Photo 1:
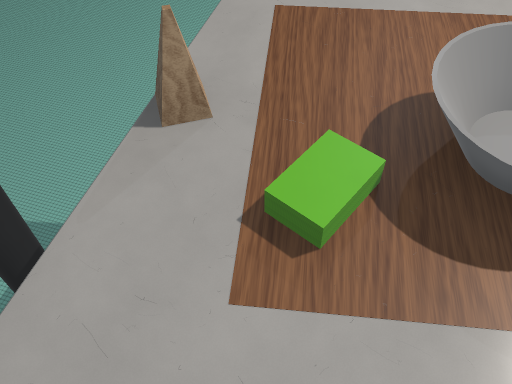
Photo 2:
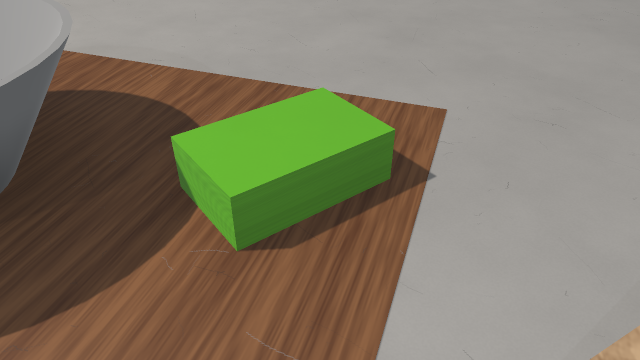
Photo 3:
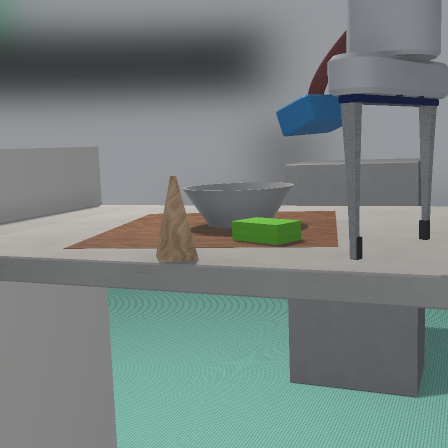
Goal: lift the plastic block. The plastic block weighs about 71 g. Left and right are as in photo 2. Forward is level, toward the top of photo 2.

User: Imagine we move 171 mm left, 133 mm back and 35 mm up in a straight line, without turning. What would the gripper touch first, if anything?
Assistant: Nothing
